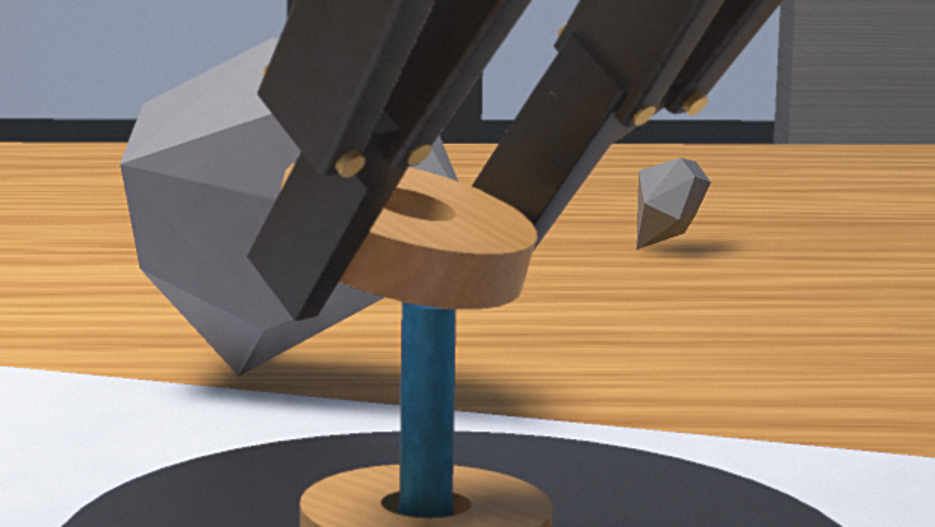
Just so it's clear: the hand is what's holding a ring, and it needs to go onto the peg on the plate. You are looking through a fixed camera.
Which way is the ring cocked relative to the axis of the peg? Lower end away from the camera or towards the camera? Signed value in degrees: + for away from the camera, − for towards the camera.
5

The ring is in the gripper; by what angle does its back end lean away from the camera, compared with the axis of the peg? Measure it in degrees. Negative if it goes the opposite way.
-5

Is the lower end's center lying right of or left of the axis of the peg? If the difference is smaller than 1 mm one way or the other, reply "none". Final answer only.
left

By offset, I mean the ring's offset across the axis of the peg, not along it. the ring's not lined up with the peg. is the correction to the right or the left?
to the right

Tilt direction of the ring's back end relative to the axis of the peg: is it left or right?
right
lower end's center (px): [396, 258]
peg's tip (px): [429, 302]
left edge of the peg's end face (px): [401, 301]
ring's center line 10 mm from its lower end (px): [409, 206]
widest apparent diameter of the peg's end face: 55 px
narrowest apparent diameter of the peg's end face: 13 px
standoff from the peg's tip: 8 mm
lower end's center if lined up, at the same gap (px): [429, 258]
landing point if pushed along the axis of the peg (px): [396, 302]
